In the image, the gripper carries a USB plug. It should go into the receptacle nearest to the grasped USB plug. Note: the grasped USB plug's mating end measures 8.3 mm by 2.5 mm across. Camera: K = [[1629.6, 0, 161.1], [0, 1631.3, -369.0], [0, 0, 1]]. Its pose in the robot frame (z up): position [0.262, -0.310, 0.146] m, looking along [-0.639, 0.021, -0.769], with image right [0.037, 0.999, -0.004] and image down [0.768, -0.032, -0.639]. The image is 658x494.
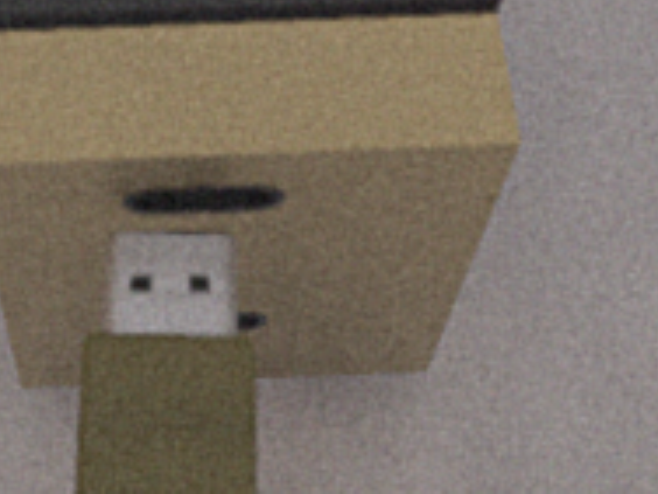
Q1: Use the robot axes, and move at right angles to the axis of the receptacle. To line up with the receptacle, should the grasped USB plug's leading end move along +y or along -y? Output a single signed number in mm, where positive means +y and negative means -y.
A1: 2.2
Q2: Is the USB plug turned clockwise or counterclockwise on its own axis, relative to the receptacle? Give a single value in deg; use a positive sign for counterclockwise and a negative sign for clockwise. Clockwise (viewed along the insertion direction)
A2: 0
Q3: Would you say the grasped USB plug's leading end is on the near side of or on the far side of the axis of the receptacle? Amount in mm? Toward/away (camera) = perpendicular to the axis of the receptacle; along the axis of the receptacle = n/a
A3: far side, 1.9 mm
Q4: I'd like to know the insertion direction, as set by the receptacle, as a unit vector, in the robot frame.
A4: [-1.00, 0.00, 0.00]
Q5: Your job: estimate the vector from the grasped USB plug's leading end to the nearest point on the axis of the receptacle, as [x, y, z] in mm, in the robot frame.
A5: [0.0, 2.2, 2.0]
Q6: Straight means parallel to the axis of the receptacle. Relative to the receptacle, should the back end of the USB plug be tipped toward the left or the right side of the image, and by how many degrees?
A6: Toward the right side, 3 degrees
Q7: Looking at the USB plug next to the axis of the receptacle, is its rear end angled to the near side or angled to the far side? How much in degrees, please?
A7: 0°
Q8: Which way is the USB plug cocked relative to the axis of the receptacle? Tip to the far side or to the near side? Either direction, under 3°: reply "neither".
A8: neither
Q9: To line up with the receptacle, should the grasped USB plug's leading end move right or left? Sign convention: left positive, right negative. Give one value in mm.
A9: -2.2
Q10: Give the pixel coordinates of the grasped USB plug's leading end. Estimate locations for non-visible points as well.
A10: (171, 236)
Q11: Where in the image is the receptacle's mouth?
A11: (204, 200)
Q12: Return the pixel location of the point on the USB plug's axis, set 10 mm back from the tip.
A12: (168, 404)
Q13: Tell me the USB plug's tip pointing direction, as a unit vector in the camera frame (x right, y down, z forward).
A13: [0.02, -0.77, 0.63]
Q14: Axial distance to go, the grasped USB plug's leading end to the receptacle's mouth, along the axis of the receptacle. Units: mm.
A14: 1.5 mm
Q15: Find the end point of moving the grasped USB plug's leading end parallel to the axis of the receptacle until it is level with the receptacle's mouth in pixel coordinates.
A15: (170, 212)
